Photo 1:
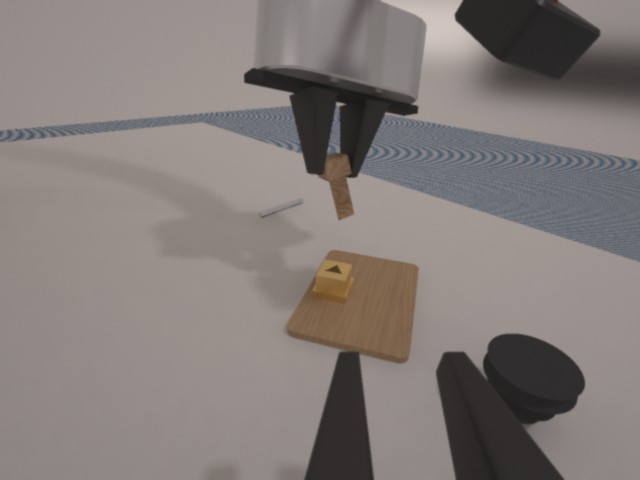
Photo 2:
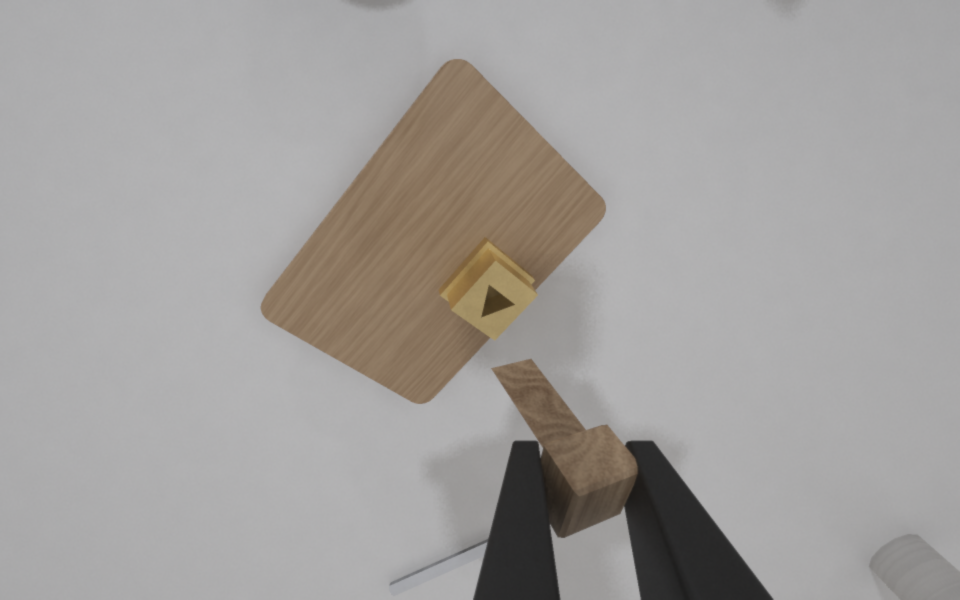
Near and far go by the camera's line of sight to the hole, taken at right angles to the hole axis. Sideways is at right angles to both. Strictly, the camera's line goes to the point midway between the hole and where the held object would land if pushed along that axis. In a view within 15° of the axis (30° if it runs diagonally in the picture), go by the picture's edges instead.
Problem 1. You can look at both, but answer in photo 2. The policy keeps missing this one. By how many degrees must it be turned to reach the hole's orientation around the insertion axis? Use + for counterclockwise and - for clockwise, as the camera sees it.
-39°

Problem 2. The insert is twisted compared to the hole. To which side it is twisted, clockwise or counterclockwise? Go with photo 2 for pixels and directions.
Counterclockwise

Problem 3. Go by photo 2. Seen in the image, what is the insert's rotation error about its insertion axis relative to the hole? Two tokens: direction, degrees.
anticlockwise 39

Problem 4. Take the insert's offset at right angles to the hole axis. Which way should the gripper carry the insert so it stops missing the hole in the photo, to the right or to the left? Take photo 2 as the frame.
It should carry it to the right.

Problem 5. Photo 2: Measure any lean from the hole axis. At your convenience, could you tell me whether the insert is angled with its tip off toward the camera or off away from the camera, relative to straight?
Toward

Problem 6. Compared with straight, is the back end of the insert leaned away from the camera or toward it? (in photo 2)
Away from the camera

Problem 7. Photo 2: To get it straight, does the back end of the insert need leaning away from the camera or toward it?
Toward the camera

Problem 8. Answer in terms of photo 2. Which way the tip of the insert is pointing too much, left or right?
It points too much to the left.

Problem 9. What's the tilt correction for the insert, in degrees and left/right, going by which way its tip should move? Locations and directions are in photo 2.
9° right

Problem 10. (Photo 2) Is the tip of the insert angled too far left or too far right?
Too far left
